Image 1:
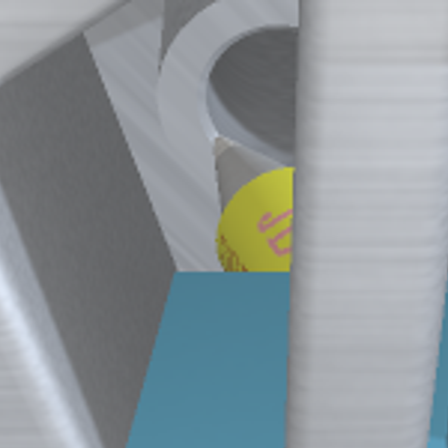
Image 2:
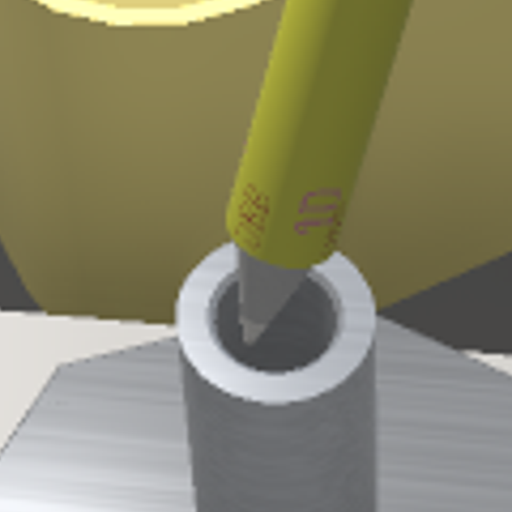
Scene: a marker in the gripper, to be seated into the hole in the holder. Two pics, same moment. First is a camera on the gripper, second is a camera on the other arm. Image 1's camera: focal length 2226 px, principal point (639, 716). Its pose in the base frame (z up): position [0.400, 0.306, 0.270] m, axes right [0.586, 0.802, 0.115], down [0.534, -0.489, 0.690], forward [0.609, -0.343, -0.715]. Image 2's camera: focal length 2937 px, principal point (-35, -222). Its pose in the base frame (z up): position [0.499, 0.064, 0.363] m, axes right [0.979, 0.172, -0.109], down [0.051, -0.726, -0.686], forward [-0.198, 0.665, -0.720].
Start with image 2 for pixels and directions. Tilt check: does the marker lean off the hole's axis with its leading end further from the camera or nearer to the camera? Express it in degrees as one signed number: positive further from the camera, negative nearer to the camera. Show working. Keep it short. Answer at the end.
If it were straight, the marker would be seen about 33° from end-on
It's seen about 48° from end-on
Its rear end leans 48 - 33 = 15° further from the camera, so its leading end points nearer to the camera
Answer: -15
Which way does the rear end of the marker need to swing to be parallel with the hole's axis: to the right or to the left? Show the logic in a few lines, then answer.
Leading end at (248, 339)
30 mm back along its center line: (312, 124)
If it were straight, that would be at (236, 174)
The difference has a component of 79.4 px to the right
At about 10.02 px/mm, that's 79.4 / 10.02 = 7.9 mm
Its rear end leans asin(7.9 / 30) = 15° that way, so its leading end points to the left
Answer: Left
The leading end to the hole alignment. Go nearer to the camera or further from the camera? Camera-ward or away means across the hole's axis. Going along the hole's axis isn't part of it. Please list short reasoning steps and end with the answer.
Image 2: leading end at (248, 339), hole at (275, 316)
Image 1: leading end at (219, 142), hole at (282, 104)
Let g be the gap along the axis, d the offset away from image 2's camera, and s the offset to the right in image 2
s ≈ -3.0 mm
In image 2 it looks -2.3 mm out along the axis: 0.55 g + 0.84 d + 0.01 s = -2.3
In image 1 it looks 3.4 mm out along the axis: 0.48 g - 0.69 d + 0.55 s = 3.4
Solving: g = 3.4 mm, d = -4.9 mm
Answer: Further
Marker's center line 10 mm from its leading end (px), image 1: (259, 198)
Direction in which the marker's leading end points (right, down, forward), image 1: [-0.46, -0.63, 0.63]
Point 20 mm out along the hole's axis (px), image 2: (268, 209)
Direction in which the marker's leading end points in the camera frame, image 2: [-0.16, 0.83, 0.54]
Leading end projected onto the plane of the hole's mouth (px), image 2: (250, 356)
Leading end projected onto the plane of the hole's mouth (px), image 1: (220, 122)
